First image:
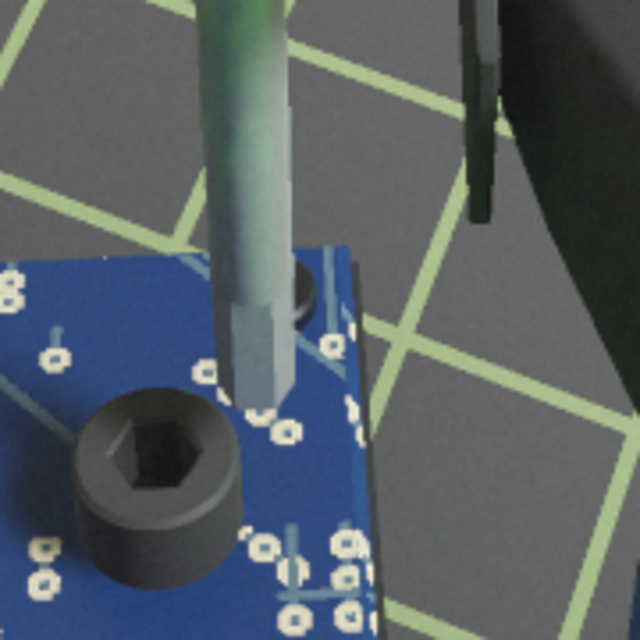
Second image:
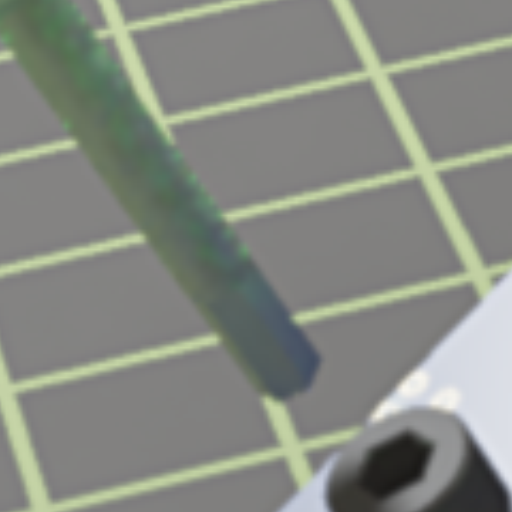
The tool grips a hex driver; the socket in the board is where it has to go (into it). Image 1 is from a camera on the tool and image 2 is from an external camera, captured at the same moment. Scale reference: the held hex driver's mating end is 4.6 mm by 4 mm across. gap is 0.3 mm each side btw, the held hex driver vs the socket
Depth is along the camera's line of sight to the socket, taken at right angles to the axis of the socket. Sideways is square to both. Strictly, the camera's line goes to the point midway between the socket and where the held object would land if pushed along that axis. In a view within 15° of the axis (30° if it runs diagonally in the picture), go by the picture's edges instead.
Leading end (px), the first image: (256, 384)
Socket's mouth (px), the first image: (154, 452)
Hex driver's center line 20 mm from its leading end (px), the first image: (246, 152)
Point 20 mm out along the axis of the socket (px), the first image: (135, 232)
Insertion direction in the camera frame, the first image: [-0.01, 0.78, 0.62]
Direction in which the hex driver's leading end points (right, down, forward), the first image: [-0.01, 0.78, 0.62]
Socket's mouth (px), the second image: (394, 464)
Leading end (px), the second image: (291, 377)
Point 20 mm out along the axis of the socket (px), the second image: (248, 256)
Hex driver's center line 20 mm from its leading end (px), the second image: (140, 165)
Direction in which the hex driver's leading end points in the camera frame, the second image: [0.35, 0.68, 0.65]
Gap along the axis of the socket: 5.6 mm
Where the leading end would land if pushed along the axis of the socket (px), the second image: (331, 434)
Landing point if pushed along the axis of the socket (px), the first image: (258, 442)

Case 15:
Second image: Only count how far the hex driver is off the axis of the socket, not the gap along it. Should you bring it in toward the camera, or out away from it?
In toward the camera

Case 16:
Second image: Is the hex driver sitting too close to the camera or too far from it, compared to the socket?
Too far

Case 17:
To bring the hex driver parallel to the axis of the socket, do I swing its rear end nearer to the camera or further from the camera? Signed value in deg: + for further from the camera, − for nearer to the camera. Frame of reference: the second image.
0
